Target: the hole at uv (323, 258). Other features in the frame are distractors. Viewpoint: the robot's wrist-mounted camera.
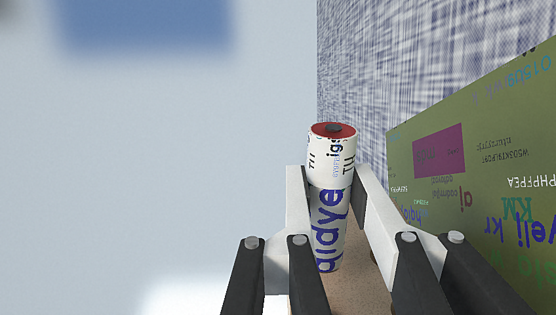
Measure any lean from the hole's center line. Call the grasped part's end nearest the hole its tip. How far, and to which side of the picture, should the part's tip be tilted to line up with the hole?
2° to the right
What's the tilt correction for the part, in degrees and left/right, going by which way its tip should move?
2° right
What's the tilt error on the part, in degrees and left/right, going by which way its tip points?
2° left
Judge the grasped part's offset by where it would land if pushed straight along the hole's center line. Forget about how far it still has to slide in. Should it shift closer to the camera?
No
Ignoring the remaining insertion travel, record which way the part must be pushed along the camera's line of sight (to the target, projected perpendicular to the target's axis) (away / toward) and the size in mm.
Away, 14 mm
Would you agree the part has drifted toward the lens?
Yes
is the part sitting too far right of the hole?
no
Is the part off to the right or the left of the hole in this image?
The left
